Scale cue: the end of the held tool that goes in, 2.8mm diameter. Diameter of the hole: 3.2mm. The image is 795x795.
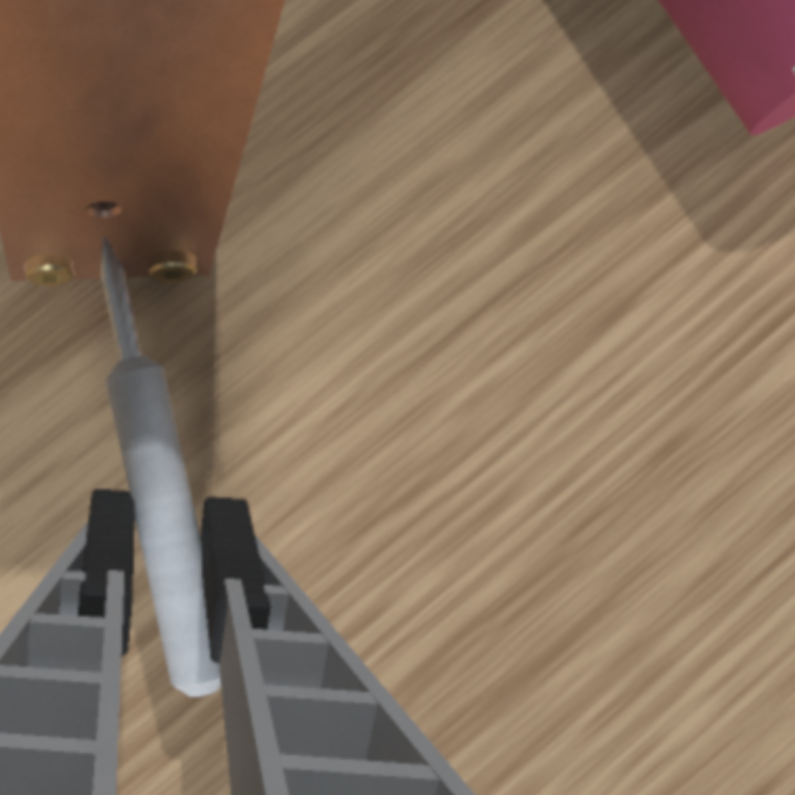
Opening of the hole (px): (103, 209)
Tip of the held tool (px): (104, 236)
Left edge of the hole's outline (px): (90, 209)
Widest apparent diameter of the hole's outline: 27 px
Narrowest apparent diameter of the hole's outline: 12 px
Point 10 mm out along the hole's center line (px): (105, 291)
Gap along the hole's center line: 0.0036 m
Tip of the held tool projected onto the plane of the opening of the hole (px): (103, 207)
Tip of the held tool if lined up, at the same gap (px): (104, 238)

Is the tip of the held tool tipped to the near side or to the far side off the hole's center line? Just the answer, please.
Near side

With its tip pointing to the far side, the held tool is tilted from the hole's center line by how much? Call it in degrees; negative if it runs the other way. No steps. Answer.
-8.5

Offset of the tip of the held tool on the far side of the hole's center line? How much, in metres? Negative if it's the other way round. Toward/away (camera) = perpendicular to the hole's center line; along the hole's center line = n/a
-0.0006
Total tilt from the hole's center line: 13.6 deg
